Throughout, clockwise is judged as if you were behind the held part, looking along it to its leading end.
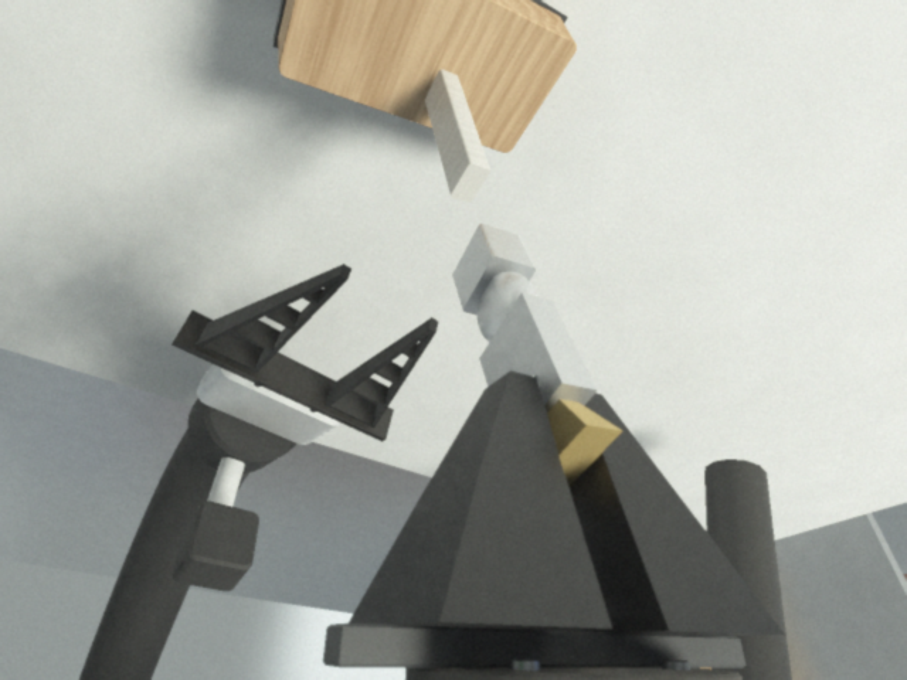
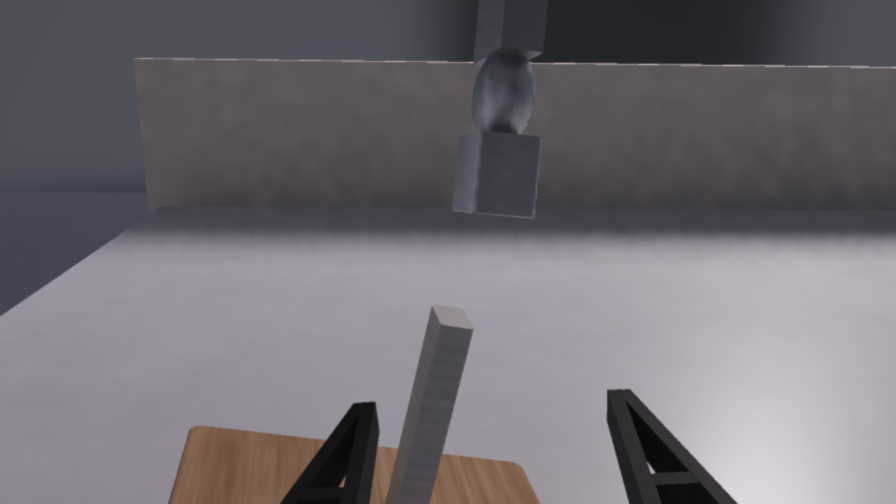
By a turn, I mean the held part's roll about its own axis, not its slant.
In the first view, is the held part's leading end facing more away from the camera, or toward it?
away
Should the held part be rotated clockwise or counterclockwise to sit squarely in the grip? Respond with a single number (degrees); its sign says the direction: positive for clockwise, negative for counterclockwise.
2
